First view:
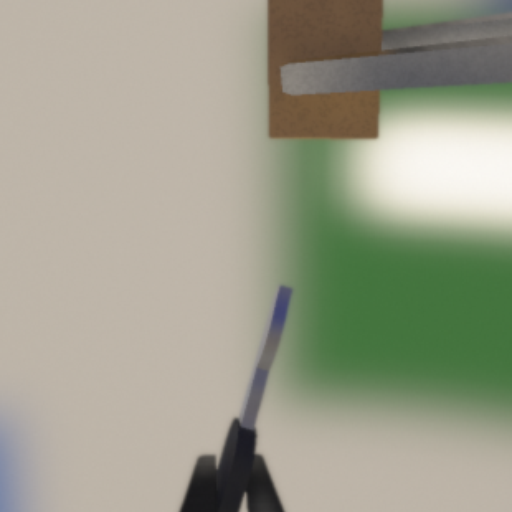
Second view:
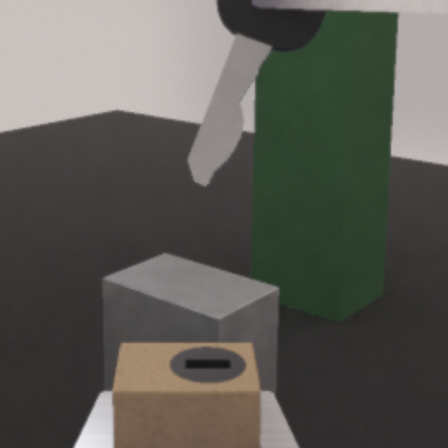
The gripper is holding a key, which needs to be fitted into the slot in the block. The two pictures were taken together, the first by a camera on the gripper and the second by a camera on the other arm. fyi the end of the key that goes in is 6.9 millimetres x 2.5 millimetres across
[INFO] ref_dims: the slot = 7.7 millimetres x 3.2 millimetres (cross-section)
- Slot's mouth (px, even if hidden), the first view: (321, 128)
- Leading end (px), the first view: (286, 286)
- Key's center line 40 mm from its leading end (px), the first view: (224, 500)
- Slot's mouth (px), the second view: (207, 364)
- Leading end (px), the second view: (200, 184)
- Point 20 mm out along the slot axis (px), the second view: (208, 251)
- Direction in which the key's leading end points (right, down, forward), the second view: [-0.36, 0.93, -0.06]
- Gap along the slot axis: 29.7 mm
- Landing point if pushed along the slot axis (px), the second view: (200, 347)
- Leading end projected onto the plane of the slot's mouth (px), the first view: (286, 126)
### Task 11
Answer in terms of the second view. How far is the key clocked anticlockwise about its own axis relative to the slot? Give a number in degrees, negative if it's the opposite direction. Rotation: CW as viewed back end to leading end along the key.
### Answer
-8.0
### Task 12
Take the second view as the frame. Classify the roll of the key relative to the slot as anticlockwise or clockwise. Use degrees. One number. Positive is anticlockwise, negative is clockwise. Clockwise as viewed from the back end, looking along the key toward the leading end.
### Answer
-8.0
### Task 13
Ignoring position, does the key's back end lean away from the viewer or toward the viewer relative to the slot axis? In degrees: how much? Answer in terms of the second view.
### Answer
Away, 16.4 deg
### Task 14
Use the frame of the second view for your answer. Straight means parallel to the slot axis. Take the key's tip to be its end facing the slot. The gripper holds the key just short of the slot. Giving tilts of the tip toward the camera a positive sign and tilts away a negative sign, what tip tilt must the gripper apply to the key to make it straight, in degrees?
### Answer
-16.4°
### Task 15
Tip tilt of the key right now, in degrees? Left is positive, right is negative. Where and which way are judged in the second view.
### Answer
+21.0°
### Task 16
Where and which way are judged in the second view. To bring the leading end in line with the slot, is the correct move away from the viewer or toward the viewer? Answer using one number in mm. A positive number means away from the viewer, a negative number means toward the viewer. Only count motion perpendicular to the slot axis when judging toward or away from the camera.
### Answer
-6.0
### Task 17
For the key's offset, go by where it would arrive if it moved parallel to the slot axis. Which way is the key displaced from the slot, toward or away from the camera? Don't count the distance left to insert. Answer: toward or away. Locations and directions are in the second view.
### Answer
away
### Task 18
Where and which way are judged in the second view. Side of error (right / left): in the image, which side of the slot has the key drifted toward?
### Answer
Left
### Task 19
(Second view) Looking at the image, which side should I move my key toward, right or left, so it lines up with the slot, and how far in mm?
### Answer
Right, 1.3 mm
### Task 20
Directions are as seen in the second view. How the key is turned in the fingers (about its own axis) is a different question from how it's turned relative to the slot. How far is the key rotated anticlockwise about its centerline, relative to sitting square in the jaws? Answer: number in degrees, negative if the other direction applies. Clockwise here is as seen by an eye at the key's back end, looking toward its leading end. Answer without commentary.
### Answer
-3.1
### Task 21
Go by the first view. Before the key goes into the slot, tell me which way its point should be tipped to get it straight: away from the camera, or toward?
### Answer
Toward
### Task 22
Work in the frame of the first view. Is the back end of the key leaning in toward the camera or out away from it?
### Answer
toward
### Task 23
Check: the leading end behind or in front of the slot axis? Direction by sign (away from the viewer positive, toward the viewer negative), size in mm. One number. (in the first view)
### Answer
1.4
